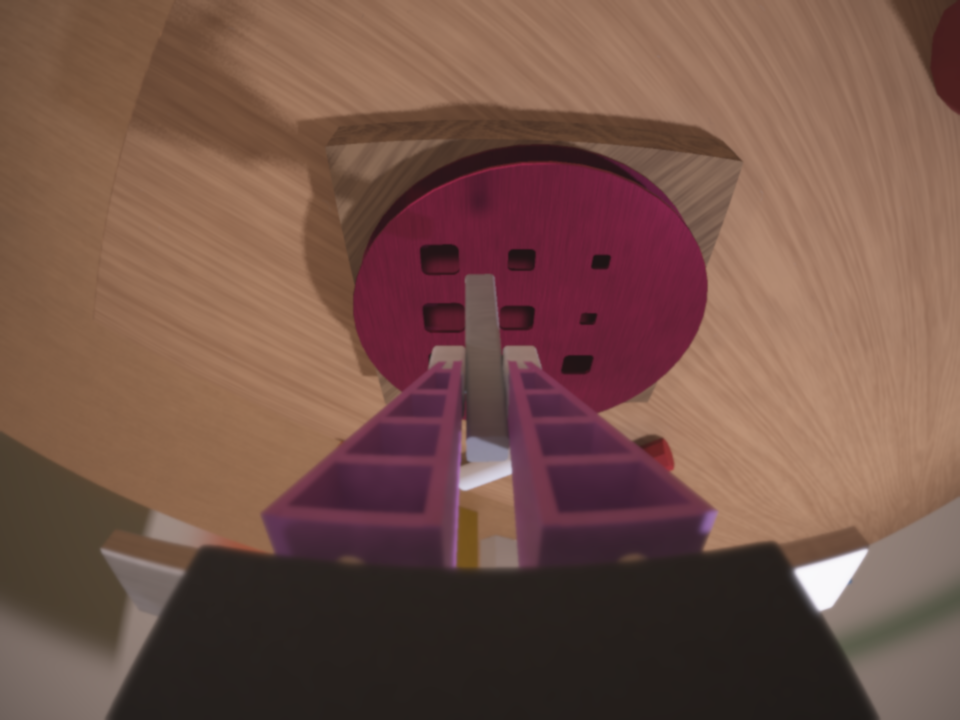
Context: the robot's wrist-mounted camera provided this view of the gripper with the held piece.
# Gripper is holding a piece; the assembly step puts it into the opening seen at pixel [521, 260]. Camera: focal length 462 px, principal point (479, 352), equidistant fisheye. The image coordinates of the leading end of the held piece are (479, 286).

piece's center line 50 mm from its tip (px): (484, 383)
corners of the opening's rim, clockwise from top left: (508, 248), (536, 249), (534, 271), (507, 270)
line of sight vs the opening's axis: 37.6 degrees
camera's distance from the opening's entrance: 20.2 cm
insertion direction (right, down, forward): [0.00, -0.75, 0.66]
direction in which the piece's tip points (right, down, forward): [-0.03, -0.66, 0.75]
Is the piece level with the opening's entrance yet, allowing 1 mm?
no
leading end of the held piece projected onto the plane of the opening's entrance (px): (479, 239)
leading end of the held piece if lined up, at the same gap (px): (526, 307)
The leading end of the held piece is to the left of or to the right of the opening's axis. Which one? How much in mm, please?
left, 17 mm
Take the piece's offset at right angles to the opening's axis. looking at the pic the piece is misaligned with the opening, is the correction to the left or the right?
to the right
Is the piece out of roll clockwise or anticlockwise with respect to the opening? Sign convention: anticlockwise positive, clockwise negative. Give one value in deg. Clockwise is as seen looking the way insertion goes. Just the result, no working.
0.0
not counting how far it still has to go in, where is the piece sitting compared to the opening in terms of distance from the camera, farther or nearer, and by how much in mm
nearer, 12 mm
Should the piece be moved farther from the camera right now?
Yes
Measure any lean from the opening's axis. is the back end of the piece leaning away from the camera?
no
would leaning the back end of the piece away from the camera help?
yes
